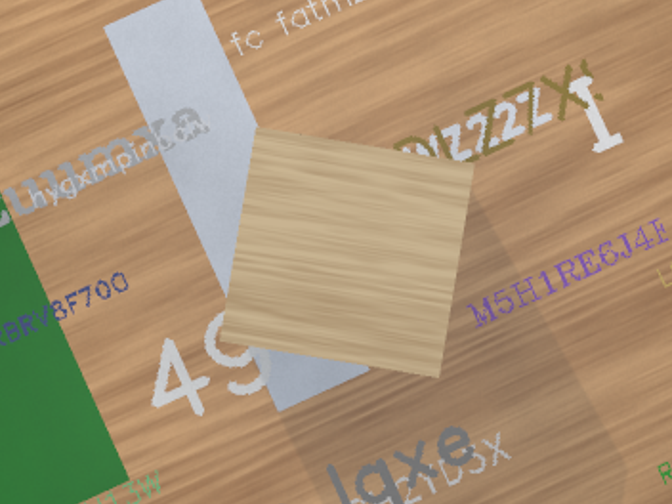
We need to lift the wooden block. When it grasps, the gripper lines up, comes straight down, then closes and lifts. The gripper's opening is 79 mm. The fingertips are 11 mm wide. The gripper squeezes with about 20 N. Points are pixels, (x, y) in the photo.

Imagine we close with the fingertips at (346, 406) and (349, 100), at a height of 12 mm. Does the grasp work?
Yes.
